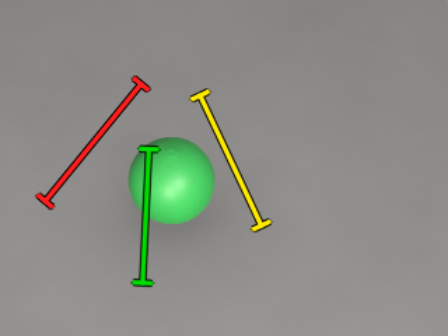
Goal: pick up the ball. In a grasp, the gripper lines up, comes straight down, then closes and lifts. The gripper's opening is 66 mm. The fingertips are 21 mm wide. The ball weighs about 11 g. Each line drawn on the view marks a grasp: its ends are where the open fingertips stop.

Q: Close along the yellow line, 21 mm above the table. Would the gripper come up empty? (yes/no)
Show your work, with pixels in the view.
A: Open fingertips: [200, 95] and [261, 225]
Way in: clear.
The fingers overlap it by 6 mm from their tips.
They only catch its edge, so the first finger pushes it aside.
Answer: yes
